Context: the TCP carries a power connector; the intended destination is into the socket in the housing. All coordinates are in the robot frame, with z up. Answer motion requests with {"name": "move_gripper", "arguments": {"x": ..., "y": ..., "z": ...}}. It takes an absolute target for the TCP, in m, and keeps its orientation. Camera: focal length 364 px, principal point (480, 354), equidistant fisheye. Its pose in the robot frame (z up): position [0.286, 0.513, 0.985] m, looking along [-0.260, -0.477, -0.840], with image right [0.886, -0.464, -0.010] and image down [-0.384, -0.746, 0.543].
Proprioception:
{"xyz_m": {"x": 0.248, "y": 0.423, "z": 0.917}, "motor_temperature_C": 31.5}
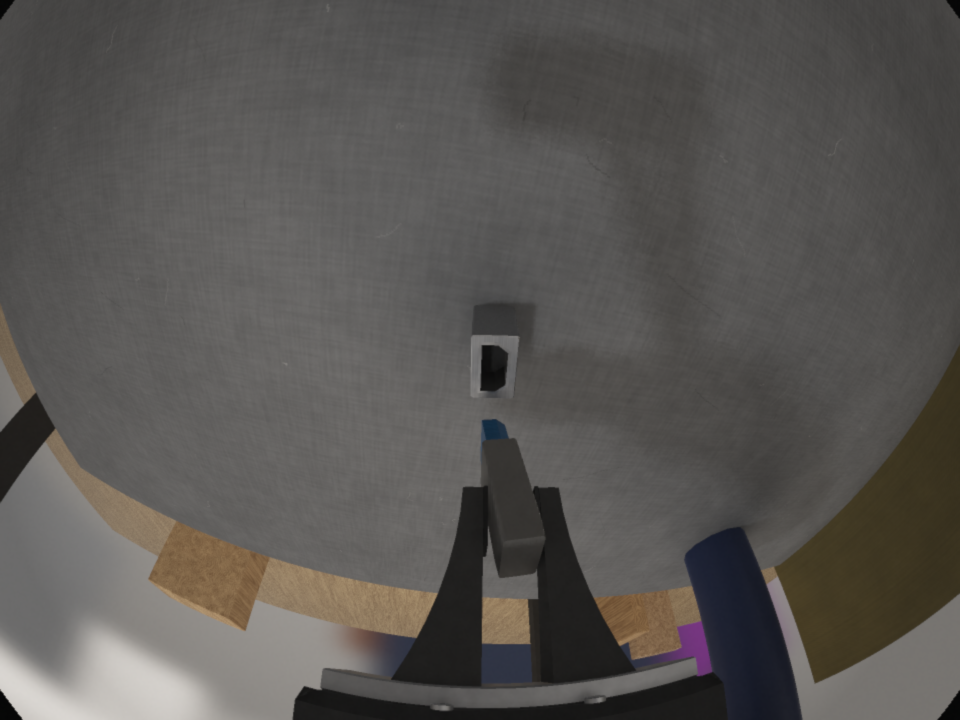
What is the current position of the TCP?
{"x": 0.248, "y": 0.423, "z": 0.917}
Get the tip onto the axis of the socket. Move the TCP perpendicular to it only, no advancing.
{"name": "move_gripper", "arguments": {"x": 0.260, "y": 0.445, "z": 0.917}}
